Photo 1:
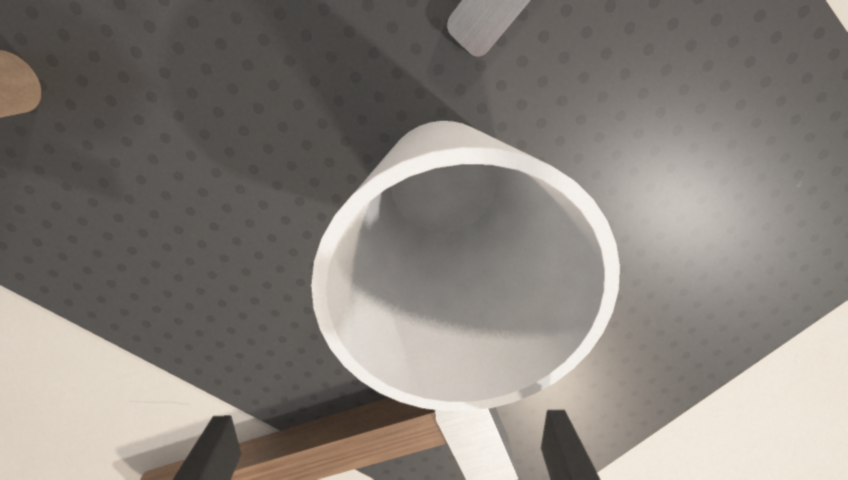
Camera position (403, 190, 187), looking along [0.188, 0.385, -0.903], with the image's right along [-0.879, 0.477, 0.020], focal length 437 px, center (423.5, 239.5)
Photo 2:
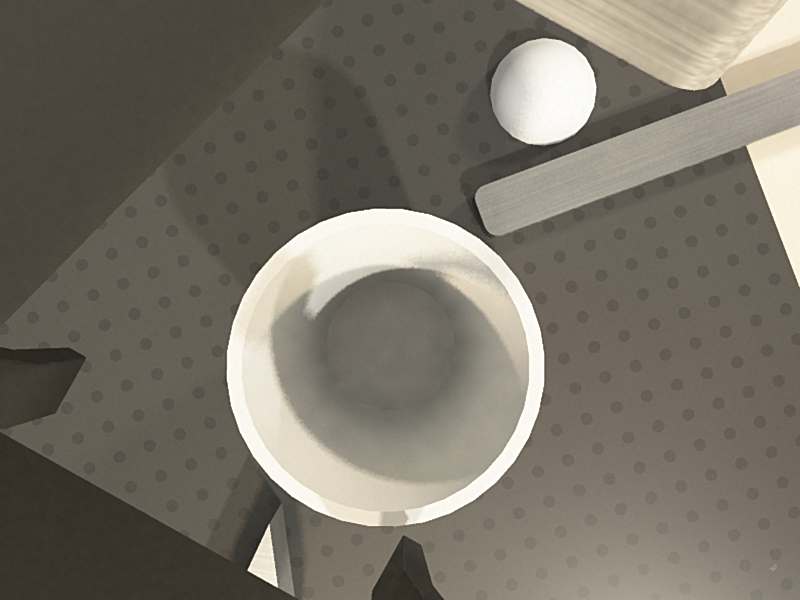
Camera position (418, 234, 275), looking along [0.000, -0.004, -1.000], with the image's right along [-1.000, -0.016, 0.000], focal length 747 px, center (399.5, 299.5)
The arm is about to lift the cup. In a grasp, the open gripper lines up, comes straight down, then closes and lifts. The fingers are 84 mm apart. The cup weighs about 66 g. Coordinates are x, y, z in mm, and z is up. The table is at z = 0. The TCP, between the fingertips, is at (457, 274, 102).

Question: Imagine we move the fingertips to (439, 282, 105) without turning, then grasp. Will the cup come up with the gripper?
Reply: No.

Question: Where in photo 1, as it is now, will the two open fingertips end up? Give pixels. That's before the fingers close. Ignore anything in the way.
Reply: (305, 438) and (620, 432)

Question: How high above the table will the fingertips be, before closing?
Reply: 105 mm
